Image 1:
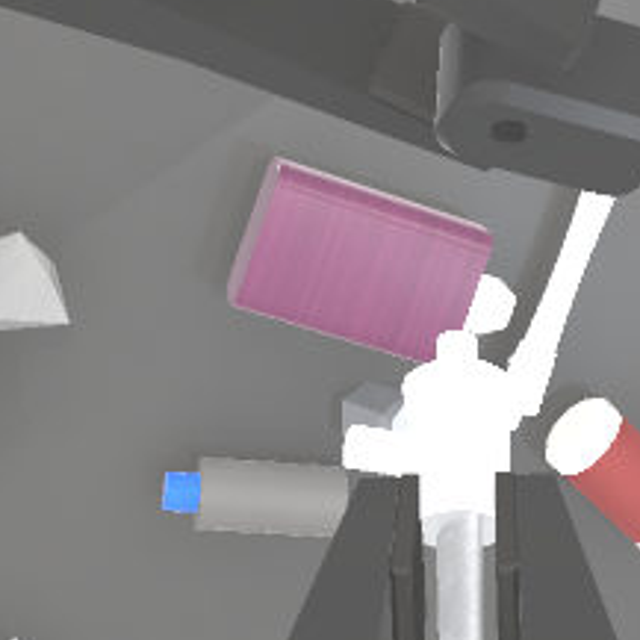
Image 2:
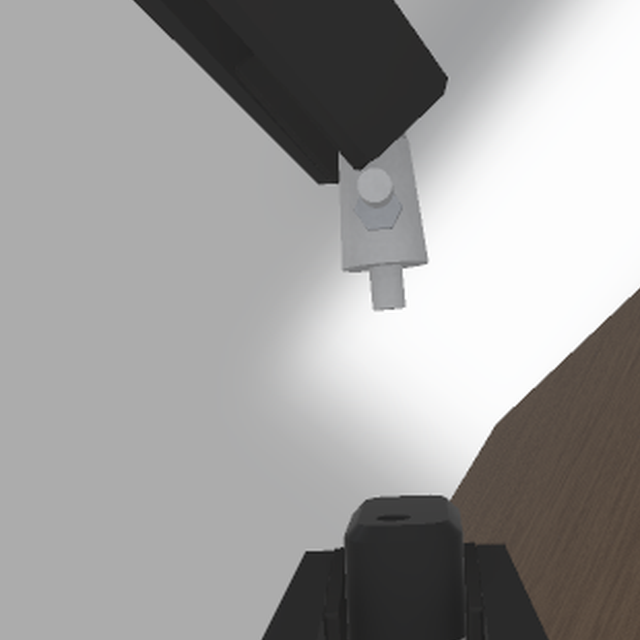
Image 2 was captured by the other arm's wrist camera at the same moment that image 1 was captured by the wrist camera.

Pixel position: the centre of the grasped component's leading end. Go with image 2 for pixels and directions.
x=389, y=308
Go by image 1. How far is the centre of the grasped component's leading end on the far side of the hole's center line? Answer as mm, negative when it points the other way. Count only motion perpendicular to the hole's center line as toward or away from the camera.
-1.1
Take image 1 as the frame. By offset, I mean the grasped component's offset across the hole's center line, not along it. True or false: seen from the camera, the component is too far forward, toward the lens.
True
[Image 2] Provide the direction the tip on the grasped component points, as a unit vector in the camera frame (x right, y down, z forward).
[0.09, 1.00, 0.01]
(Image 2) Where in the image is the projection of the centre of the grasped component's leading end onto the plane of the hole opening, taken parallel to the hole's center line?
x=397, y=524
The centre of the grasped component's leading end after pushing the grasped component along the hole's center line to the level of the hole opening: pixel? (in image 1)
x=467, y=125
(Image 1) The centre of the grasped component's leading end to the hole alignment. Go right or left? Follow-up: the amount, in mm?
4.9 mm right
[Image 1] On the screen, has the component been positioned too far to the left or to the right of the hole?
It has been positioned too far to the left.
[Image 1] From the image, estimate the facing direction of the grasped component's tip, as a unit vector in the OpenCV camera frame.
[-0.01, -0.80, 0.60]
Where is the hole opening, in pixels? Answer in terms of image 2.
x=393, y=517
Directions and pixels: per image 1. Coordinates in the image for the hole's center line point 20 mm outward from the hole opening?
x=504, y=277
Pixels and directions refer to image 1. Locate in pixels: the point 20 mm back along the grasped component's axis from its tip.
x=458, y=512
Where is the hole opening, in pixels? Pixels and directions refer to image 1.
x=508, y=132
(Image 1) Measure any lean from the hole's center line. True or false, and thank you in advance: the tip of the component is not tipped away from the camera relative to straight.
False
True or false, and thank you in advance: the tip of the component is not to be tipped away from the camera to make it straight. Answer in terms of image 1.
True
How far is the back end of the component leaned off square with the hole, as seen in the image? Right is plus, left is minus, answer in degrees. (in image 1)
3°
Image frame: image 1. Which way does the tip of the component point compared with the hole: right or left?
Left
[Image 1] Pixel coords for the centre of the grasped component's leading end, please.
x=456, y=340
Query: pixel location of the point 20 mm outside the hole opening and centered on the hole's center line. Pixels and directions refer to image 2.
x=387, y=373
